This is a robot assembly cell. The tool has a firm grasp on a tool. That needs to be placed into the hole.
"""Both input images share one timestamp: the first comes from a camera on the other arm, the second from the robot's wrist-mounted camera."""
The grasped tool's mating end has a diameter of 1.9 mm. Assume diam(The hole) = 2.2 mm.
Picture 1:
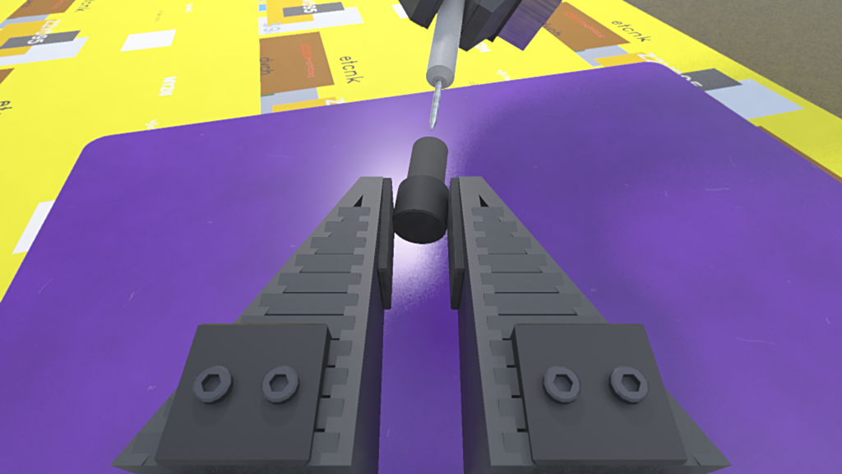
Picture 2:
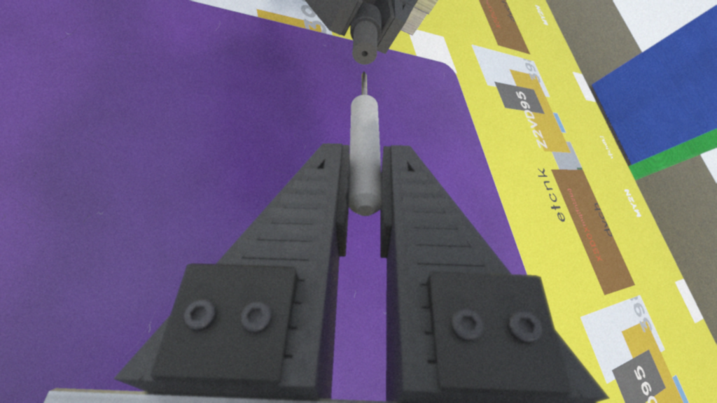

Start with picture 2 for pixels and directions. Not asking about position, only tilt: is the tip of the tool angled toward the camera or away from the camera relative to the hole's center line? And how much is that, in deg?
away, 5°

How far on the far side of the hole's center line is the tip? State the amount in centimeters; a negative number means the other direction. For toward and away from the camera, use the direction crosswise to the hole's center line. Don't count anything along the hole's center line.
+0.1

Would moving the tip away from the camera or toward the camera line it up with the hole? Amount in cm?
toward, 0.1 cm

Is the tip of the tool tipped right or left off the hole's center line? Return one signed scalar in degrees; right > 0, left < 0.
-2

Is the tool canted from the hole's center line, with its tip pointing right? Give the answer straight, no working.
no
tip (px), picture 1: (431, 129)
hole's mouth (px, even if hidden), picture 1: (430, 150)
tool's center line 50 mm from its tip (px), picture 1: (450, 14)
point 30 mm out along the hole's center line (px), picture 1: (441, 77)
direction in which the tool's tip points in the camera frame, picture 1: [-0.13, 0.85, -0.52]
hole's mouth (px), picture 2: (364, 53)
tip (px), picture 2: (363, 71)
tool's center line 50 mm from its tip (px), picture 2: (365, 176)
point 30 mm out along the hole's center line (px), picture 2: (362, 111)
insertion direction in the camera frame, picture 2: [0.04, -0.81, 0.59]
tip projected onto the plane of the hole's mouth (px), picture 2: (364, 56)
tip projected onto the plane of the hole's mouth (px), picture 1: (428, 153)
